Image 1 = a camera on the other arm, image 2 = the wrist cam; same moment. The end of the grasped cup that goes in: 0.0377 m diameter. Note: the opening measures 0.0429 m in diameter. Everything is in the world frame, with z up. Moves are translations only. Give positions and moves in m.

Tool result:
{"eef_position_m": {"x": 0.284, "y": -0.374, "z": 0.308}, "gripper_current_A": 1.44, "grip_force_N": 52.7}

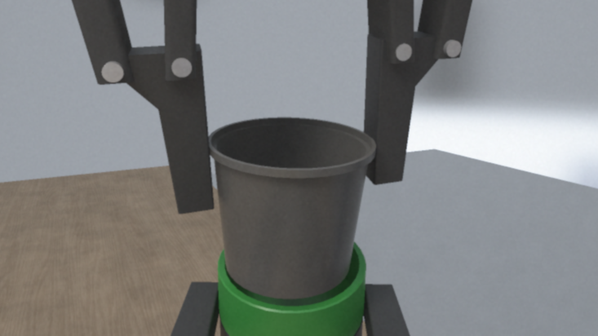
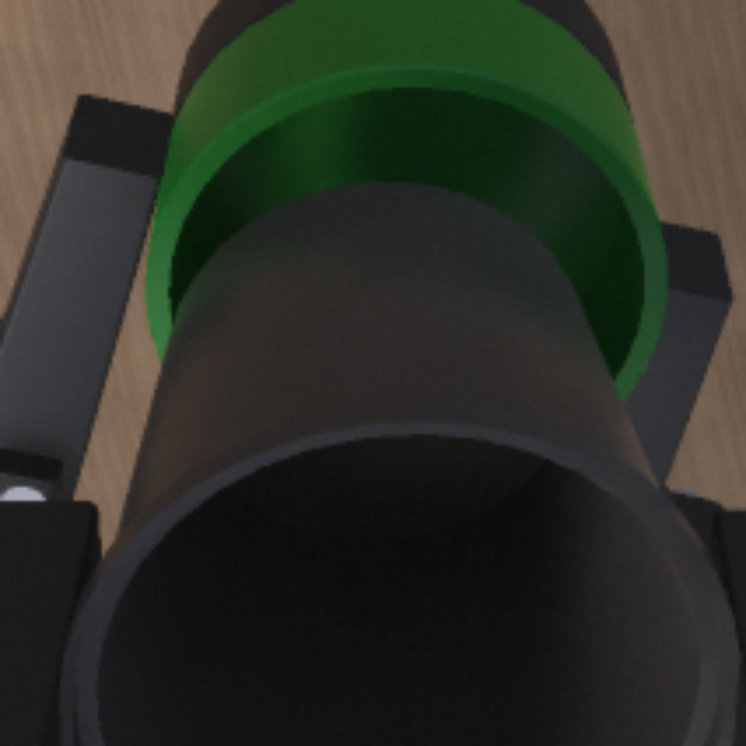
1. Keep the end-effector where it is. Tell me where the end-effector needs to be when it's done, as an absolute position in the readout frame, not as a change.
{"x": 0.284, "y": -0.374, "z": 0.308}
